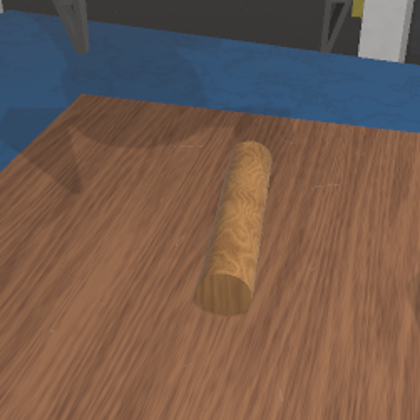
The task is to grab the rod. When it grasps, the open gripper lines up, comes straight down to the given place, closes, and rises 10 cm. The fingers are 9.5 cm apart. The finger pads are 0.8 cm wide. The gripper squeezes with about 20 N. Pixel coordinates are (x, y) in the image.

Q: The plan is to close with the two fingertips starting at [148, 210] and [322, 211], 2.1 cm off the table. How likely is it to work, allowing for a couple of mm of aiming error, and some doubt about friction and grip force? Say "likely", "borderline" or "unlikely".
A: borderline
